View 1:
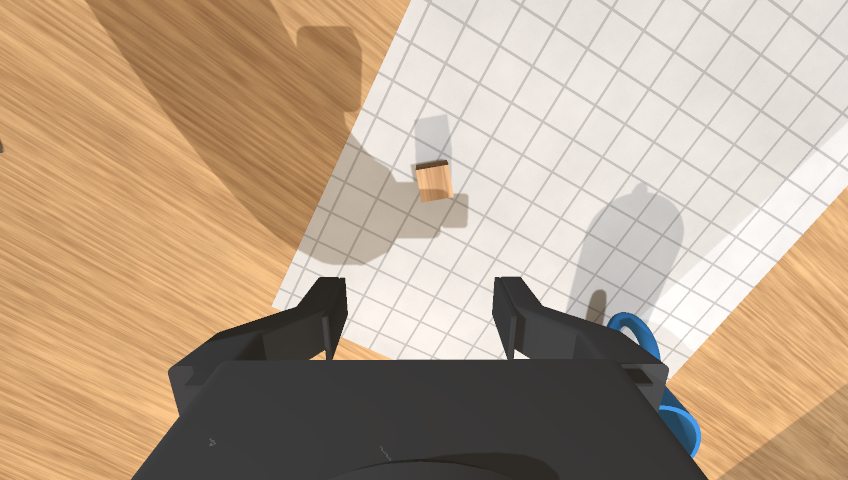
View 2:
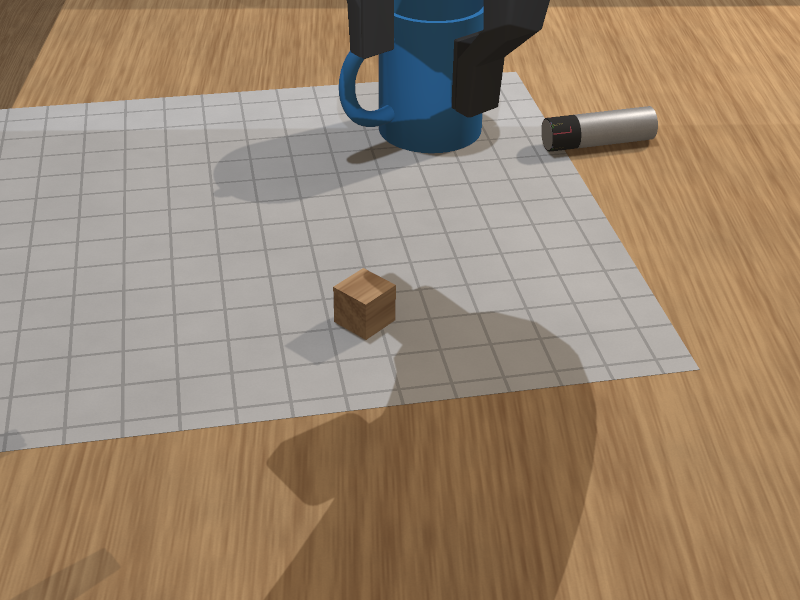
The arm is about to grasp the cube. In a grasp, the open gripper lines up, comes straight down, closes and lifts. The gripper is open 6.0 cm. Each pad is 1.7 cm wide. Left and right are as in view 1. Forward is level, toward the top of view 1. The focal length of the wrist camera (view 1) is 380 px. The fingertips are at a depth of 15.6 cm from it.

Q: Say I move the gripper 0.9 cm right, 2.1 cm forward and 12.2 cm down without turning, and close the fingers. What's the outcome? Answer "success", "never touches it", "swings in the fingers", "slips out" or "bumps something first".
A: success

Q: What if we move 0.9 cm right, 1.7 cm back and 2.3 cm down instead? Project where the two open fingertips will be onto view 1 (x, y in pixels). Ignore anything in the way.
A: [376, 303] and [500, 303]

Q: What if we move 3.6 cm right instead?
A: [435, 295] and [580, 295]

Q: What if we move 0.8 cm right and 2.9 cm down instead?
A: [375, 267] and [499, 266]
